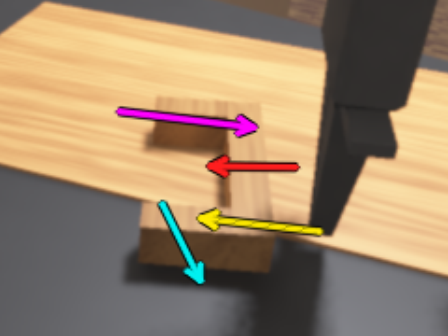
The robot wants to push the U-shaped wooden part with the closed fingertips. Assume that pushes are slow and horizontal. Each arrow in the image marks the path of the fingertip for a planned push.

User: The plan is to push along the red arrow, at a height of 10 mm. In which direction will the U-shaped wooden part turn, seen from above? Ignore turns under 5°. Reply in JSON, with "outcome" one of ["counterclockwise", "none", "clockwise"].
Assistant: {"outcome": "counterclockwise"}
